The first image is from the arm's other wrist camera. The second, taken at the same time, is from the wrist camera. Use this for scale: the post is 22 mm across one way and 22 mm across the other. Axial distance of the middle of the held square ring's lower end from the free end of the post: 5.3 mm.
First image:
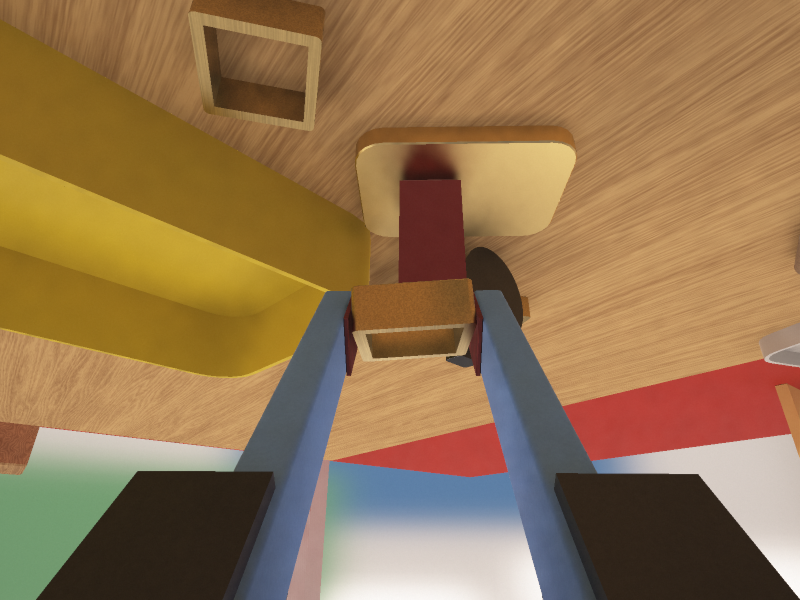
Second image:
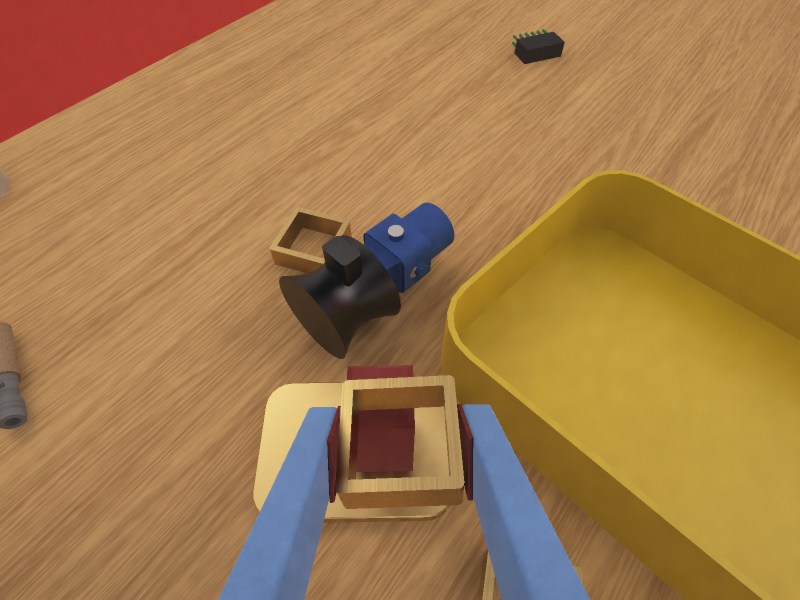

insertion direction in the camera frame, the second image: [0.01, 0.57, 0.82]
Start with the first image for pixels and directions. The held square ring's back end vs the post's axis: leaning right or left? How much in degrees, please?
right, 4°
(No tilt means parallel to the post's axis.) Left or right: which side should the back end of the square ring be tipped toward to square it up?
Left
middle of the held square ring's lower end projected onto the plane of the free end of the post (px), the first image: (411, 287)
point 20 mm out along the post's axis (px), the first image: (433, 372)
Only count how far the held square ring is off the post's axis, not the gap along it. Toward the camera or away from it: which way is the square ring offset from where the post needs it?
Toward
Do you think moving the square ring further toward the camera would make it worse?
Yes
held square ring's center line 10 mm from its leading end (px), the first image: (413, 335)
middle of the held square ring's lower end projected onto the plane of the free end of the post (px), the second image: (402, 455)
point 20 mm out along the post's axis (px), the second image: (376, 364)
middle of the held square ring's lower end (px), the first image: (411, 303)
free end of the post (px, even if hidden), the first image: (431, 315)
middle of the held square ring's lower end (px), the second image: (402, 449)
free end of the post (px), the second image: (379, 393)
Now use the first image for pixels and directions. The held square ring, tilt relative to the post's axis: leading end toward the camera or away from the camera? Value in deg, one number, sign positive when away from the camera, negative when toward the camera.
-6
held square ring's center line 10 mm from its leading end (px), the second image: (399, 434)
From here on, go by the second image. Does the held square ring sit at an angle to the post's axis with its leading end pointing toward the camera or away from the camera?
toward
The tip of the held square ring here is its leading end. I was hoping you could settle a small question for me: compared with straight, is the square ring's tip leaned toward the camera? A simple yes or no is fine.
Yes
